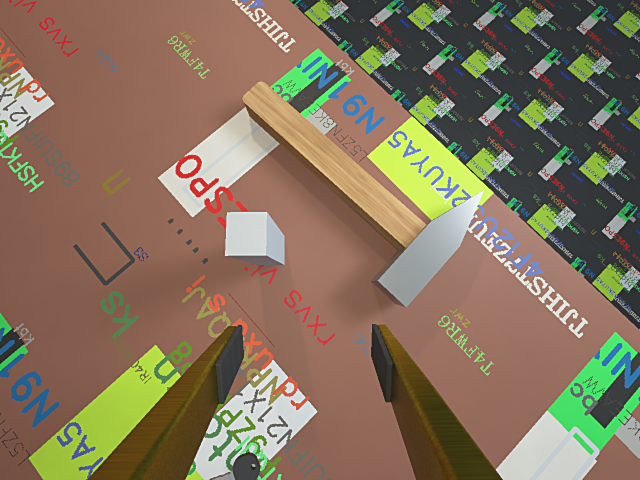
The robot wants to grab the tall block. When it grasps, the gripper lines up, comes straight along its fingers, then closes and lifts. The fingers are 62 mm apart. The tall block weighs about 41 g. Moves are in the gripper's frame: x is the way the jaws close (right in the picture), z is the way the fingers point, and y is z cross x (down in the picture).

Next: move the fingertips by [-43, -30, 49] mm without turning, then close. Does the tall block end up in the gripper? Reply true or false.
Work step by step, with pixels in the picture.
Open fingertips: [193, 256] and [290, 255]
Their height above the table: 57 mm
Way in: clear.
The fingers overlap it by 24 mm from their tips.
Width at the pads: 24 mm
Once gripped, the pads press on it head-on.
Weight: about 41 g
Center of mass: [261, 243]
The pads can hold that.
Answer: true

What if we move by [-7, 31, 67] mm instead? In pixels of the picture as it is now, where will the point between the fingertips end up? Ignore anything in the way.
[301, 328]

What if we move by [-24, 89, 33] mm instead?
[274, 435]

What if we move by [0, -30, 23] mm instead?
[308, 267]

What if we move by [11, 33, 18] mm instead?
[328, 376]
